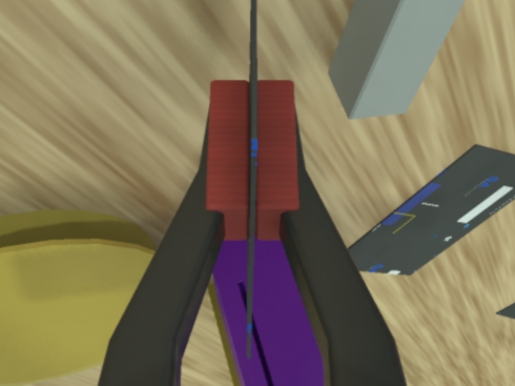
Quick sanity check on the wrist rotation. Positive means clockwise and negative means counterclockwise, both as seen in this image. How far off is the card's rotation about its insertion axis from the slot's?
16°
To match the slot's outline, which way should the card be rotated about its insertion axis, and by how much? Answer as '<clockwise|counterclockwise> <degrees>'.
counterclockwise 16
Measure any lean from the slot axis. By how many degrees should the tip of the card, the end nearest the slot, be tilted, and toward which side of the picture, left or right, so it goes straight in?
3° to the right
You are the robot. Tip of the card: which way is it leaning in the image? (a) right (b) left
b
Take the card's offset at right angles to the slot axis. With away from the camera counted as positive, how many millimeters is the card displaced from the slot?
6.1 mm
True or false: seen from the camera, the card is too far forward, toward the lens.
False
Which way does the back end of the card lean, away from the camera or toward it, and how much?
Away from the camera, 3 degrees.
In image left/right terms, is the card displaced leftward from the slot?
Yes
